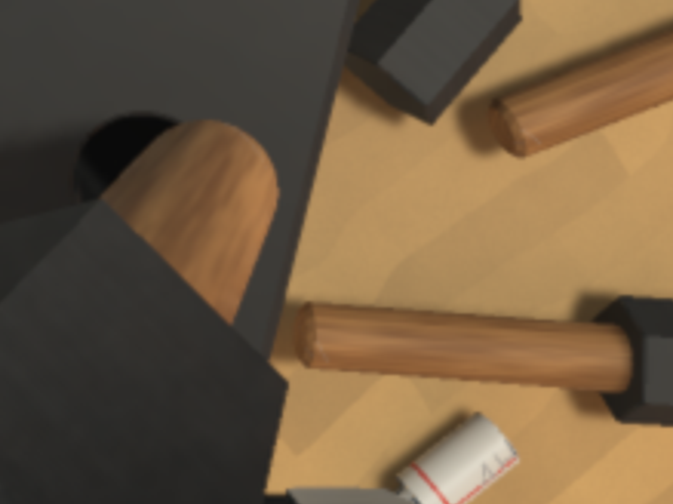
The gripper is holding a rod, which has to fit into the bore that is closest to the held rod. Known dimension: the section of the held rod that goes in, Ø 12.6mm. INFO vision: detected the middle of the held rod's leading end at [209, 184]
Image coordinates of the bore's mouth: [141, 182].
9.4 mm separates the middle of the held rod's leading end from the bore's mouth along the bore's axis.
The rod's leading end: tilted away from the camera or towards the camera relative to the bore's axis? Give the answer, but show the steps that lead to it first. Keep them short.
Leading end at [209, 184]
50 mm back along its center line: [97, 357]
If it were straight, that would be at [323, 463]
The difference has a component of 147.2 px towards the camera
At about 16.64 px/mm, that's 147.2 / 16.64 = 8.8 mm
Its back end leans asin(8.8 / 50) = 10° that way, so its leading end points away from the camera
Answer: Away
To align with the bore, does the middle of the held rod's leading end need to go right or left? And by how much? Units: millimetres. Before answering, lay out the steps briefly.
Leading end at [209, 184], bore at [141, 182]
Gap along the axis ≈ 9.4 mm
Pushed straight in, it lands at [196, 155]
Its miss has a component of 60.7 px right
Scale that way ≈ 10.1 px/mm
Offset = 60.7 / 10.1 = 6.0 mm
Answer: 6.0 mm left
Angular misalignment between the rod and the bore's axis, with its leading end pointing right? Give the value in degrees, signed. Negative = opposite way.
+12
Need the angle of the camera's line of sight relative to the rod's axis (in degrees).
14
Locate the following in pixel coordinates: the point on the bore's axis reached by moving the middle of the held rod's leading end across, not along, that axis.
[149, 213]
